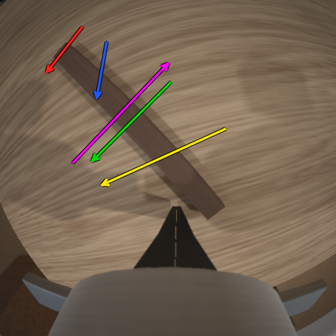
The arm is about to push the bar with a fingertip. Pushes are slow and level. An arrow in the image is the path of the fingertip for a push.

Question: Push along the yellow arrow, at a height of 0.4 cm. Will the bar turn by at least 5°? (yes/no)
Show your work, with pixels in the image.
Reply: The push goes from (225, 128) to (102, 184).
In the image, it goes mostly left.
The center of mass is at (128, 115).
The push's line passes below the center of mass.
Pushing left, below the center of mass, turns it clockwise.
Answer: yes
